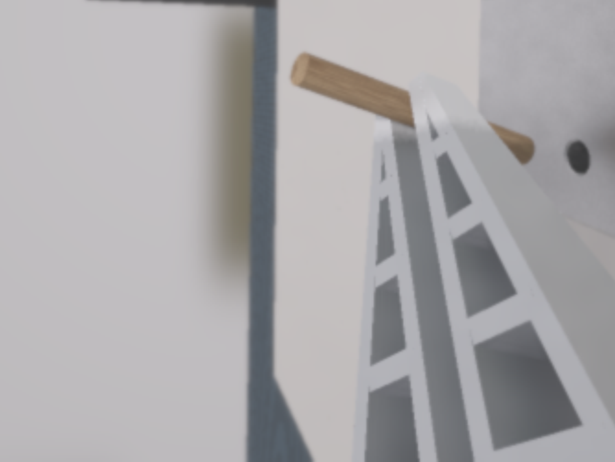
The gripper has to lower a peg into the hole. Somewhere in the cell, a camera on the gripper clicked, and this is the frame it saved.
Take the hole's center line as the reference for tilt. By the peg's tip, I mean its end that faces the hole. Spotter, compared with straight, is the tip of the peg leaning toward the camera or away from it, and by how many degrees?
Away from the camera, 14°
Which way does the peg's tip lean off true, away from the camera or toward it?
Away
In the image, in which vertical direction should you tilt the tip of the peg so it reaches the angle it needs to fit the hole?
Up
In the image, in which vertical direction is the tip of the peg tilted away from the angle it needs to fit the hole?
Down
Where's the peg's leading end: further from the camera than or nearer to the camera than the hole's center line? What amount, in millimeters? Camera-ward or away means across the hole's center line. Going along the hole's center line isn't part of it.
3 mm further
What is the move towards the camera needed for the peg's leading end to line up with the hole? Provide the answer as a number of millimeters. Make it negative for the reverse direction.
3
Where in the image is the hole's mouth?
x=576, y=157
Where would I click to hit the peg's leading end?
x=522, y=150
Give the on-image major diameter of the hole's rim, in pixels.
34
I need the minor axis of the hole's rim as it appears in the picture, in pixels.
22
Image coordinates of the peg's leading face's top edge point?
x=523, y=135
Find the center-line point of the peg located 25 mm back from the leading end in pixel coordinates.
x=433, y=117
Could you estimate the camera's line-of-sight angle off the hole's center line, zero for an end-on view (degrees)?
52
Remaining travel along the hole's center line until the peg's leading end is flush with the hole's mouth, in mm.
11 mm
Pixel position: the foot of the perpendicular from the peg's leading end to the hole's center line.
x=530, y=157
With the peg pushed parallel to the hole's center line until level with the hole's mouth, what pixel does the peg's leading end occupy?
x=567, y=150
